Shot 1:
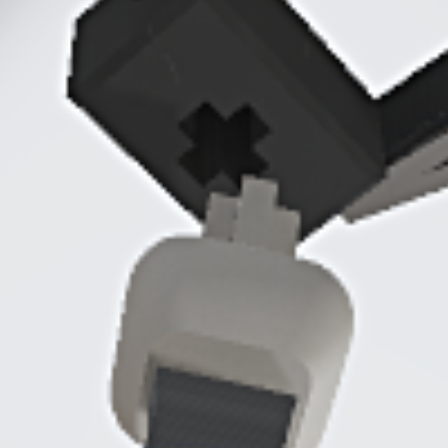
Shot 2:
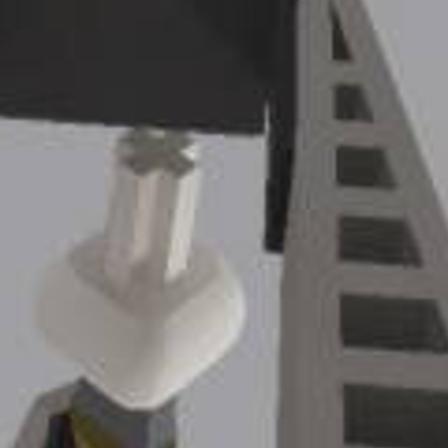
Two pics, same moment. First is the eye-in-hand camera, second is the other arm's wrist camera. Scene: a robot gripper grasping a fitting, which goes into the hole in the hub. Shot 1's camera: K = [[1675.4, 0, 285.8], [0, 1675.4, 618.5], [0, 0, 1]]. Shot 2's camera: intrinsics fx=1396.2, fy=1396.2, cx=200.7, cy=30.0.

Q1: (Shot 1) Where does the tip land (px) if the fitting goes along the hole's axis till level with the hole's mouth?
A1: (250, 171)
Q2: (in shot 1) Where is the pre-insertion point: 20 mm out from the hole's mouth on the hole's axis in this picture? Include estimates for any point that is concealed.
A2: (225, 237)
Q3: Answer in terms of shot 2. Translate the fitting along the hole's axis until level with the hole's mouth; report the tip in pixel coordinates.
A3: (161, 82)
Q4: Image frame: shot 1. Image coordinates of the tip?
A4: (252, 216)
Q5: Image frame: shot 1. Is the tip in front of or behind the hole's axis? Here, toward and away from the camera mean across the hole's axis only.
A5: Behind
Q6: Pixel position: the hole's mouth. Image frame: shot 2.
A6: (122, 78)
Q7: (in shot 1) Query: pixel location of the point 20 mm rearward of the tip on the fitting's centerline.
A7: (236, 316)
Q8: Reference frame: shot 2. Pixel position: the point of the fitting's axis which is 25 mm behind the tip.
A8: (140, 294)
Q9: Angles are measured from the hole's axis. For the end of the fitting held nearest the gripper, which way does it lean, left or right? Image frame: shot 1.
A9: left
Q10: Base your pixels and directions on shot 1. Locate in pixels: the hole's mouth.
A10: (223, 145)
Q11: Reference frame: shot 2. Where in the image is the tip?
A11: (158, 151)
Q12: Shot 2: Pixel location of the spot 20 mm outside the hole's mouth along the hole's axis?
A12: (118, 212)
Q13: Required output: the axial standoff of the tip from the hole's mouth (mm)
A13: 10.1
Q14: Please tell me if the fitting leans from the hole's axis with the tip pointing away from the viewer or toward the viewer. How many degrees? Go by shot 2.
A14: 5 degrees toward
